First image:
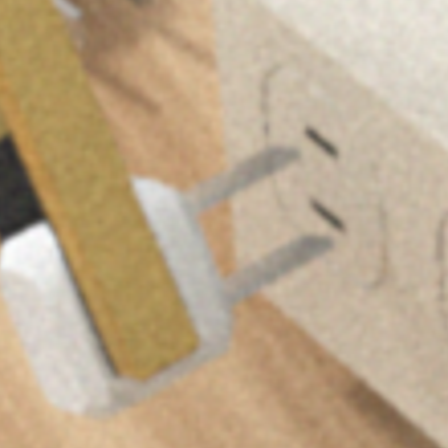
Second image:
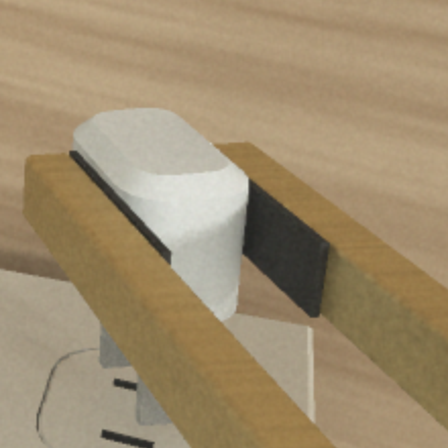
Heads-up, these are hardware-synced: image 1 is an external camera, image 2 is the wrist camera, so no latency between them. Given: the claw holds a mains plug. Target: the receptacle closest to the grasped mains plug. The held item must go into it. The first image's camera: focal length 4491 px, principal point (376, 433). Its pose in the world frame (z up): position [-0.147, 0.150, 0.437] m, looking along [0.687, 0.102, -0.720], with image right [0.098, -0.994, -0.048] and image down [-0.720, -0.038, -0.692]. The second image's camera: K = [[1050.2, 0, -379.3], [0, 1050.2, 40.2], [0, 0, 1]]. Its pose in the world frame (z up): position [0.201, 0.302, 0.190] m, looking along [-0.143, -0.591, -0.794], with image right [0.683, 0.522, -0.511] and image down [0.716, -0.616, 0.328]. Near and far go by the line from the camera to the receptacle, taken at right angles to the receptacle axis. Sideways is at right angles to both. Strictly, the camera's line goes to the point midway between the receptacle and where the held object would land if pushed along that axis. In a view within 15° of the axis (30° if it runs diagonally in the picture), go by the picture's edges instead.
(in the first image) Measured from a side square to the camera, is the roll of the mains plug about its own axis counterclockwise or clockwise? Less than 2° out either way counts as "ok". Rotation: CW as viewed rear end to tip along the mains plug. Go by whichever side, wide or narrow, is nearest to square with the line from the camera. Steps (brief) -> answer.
Across its tip, its midline runs from (287, 144) to (324, 244)
Square to the camera, that would run from (279, 146) to (332, 243)
So it's rolled about 19° clockwise
So: clockwise
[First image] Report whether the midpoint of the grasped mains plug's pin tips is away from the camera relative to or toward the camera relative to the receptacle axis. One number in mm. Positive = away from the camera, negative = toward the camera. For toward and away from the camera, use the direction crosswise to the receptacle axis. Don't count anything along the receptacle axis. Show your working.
The first image: tip at (305, 194), receptacle at (324, 179)
The second image: tip at (140, 393), receptacle at (132, 412)
Let g be the gap along the axis, d the offset away from the first image's camera, and s the offset downward in the first image
s ≈ 0.5 mm
In the first image it looks 3.0 mm out along the axis: 0.91 g + 0.43 d = 3.0
In the second image it looks 0.8 mm across the axis (right is positive): 0.72 d - 0.7 s = 0.8
Solving: g = 2.5 mm, d = 1.6 mm
So: 1.6
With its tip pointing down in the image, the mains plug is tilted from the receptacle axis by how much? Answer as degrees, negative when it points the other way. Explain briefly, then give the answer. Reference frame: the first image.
Tip at (305, 194)
30 mm back along its center line: (116, 298)
If it were straight, that would be at (118, 303)
The difference has a component of 4.9 px up in the image
At about 8.0 px/mm, that's 4.9 / 8.0 = 0.6 mm
Its rear end leans asin(0.6 / 30) = 1° that way, so its tip points down in the image
So: 1
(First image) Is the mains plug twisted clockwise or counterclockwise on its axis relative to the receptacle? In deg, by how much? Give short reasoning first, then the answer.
Across its tip, its midline runs from (287, 144) to (324, 244)
Matched to the receptacle, that would run from (303, 153) to (308, 235)
So it's rolled about 30° counterclockwise
So: counterclockwise, 30°
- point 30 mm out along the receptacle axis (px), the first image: (136, 288)
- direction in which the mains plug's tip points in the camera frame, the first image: [0.78, -0.46, 0.42]
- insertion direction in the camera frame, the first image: [0.78, -0.48, 0.41]
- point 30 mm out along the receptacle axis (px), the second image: (143, 233)
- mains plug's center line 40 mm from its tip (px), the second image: (156, 150)
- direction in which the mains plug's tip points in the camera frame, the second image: [0.12, 0.93, 0.34]
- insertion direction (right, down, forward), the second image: [0.11, 0.94, 0.32]
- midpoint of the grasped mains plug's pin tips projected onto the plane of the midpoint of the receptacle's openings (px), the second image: (139, 407)
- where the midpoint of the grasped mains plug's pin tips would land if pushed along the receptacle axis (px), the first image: (321, 185)
